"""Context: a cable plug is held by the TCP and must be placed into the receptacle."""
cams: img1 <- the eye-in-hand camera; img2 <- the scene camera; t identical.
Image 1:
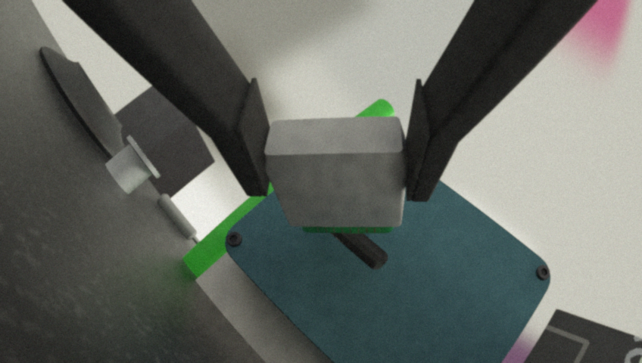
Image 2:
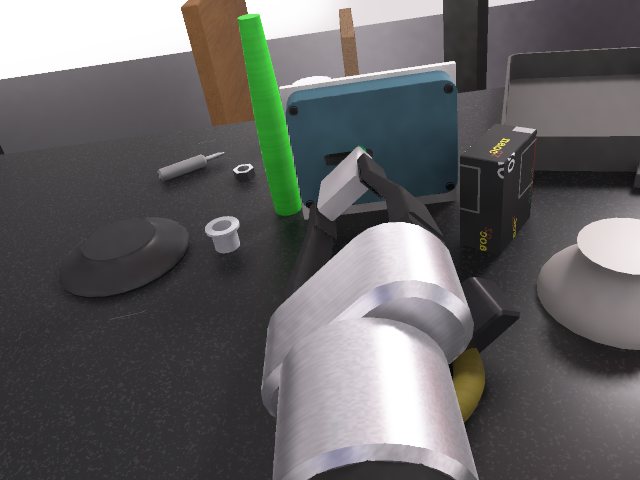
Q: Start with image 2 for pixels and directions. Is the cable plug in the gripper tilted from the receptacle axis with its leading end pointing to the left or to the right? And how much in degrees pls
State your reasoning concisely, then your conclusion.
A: Leading end at (346, 163)
30 mm back along its center line: (344, 187)
If it were straight, that would be at (349, 186)
The difference has a component of 4.6 px to the left
At about 1.7 px/mm, that's 4.6 / 1.7 = 2.7 mm
Its back end leans asin(2.7 / 30) = 5° that way, so its leading end points to the right
Answer: Right, 5 degrees
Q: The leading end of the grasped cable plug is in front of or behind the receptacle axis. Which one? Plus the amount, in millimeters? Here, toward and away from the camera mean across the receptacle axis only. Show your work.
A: Image 2: leading end at (346, 163), receptacle at (348, 157)
Image 1: leading end at (347, 223), receptacle at (350, 236)
Let g be the gap along the axis, d the offset away from image 2's camera, and s the offset to the right in image 2
s ≈ -1.5 mm
In image 2 it looks 3.8 mm out along the axis: 0.43 g + 0.9 d = 3.8
In image 1 it looks 4.3 mm out along the axis: 0.39 g - 0.67 d - 0.64 s = 4.3
Solving: g = 8.7 mm, d = 0.1 mm
Answer: Behind, 0.1 mm
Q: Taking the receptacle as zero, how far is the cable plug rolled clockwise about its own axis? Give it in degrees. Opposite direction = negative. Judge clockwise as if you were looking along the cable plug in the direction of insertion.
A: -41
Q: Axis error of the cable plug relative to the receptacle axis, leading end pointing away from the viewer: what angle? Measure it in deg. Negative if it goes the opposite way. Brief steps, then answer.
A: Leading end at (346, 163)
30 mm back along its center line: (344, 187)
If it were straight, that would be at (349, 186)
The difference has a component of 0.2 px away from the viewer
At about 1.49 px/mm, that's 0.2 / 1.49 = 0.1 mm
Its back end leans asin(0.1 / 30) = 0° that way
Answer: 0
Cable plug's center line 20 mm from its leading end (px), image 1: (342, 190)
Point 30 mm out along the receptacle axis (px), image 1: (350, 195)
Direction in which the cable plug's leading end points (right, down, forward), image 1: [0.14, 0.57, 0.81]
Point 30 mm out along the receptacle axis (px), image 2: (350, 179)
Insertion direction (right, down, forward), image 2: [-0.01, -0.56, 0.83]
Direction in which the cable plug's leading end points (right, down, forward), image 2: [0.08, -0.57, 0.82]
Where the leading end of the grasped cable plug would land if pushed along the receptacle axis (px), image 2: (346, 157)
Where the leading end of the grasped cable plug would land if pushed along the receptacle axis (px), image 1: (347, 233)
